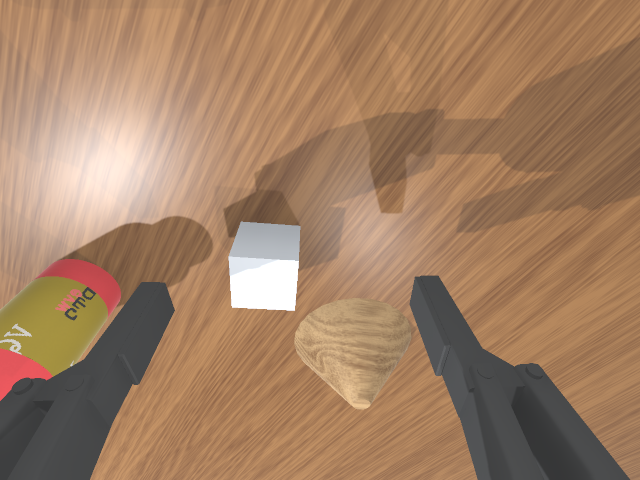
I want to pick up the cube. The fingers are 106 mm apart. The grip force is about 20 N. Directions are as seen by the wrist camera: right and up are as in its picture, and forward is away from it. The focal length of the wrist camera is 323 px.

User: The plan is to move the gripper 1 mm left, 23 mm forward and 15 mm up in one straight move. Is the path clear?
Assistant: Yes.

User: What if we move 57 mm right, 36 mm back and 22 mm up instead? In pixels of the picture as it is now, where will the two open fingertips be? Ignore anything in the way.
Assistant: (294, 247) and (613, 240)

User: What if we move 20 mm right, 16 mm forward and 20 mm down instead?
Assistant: (225, 332) and (442, 326)

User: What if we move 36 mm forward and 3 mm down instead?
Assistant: (201, 290) and (393, 285)
